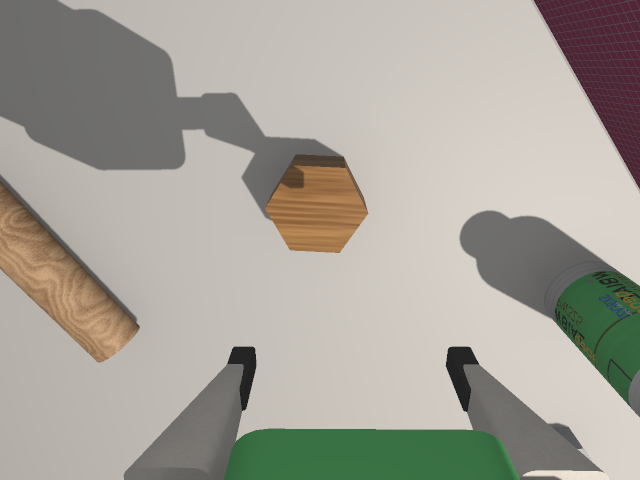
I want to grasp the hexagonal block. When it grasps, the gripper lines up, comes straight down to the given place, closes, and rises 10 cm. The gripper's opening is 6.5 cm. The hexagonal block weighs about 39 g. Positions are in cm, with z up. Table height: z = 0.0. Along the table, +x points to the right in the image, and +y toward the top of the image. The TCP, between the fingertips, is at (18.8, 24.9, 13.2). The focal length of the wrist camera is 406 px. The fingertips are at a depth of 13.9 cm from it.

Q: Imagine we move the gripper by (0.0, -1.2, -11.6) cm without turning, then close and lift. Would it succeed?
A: No
